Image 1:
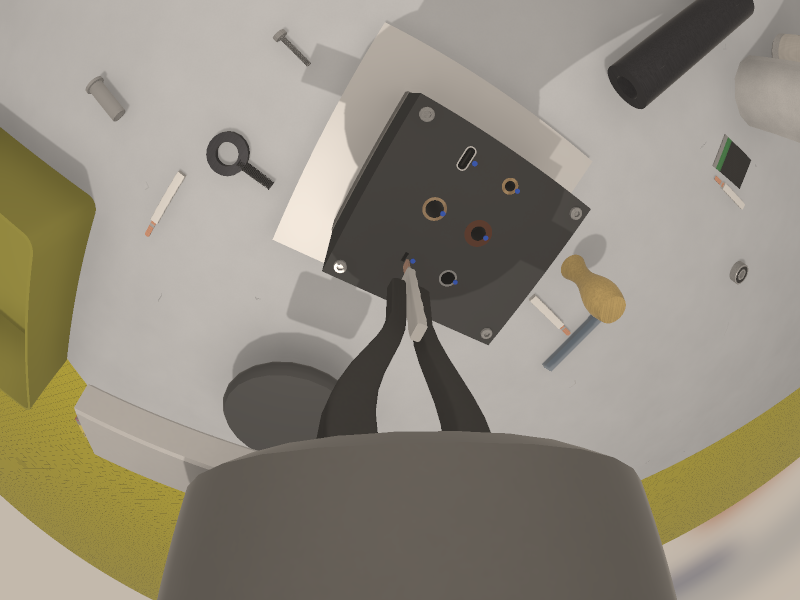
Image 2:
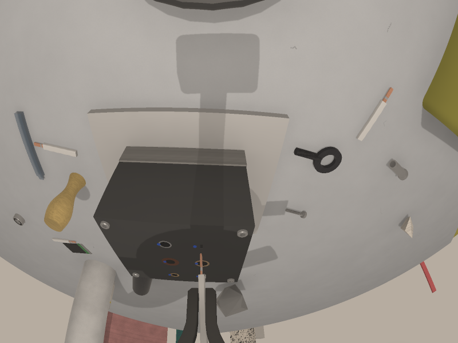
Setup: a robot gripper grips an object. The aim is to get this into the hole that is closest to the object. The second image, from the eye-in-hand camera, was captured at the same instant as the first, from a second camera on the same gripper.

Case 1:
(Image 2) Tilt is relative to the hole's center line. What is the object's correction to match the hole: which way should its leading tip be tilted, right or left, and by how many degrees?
Right, 3 degrees
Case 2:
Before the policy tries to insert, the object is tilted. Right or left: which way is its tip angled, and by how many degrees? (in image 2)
Left, 3 degrees
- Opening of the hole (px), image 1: (404, 257)
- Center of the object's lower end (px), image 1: (405, 262)
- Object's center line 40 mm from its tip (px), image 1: (415, 314)
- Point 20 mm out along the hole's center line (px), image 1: (409, 281)
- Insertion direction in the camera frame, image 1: [-0.07, -0.51, 0.86]
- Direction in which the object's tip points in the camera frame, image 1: [-0.06, -0.45, 0.89]
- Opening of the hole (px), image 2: (201, 246)
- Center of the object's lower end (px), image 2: (201, 254)
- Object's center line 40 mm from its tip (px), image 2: (203, 328)
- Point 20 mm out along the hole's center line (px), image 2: (200, 280)
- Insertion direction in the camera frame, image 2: [-0.04, -0.65, 0.76]
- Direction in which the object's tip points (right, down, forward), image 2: [-0.08, -0.69, 0.72]
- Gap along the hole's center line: 4.8 mm
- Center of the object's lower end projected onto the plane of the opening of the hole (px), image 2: (201, 246)
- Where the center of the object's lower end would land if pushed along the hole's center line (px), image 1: (404, 257)
